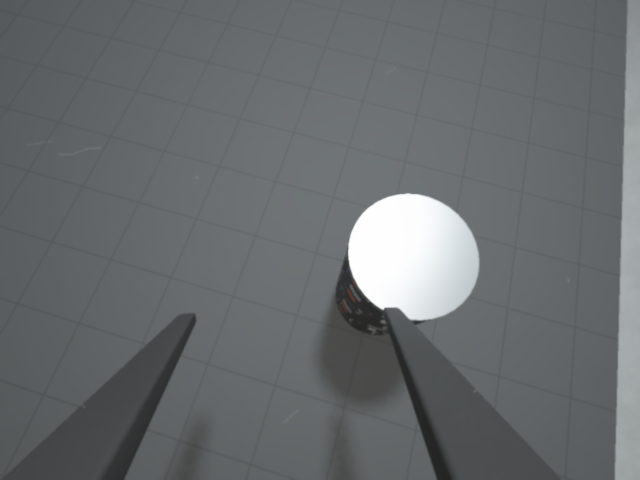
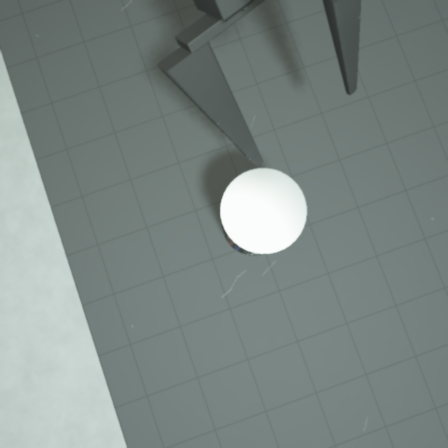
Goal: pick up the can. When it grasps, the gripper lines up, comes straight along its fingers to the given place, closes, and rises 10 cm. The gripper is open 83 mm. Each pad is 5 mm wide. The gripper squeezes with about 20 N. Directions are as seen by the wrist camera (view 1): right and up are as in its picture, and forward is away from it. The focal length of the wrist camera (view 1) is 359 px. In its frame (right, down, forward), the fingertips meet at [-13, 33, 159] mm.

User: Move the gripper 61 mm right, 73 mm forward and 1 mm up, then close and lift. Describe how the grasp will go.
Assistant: It's held firmly, and lifts cleanly.

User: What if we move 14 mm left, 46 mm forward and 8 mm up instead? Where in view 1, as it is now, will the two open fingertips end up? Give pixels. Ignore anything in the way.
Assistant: [200, 286] and [345, 281]

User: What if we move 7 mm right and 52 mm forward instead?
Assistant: [237, 298] and [379, 293]
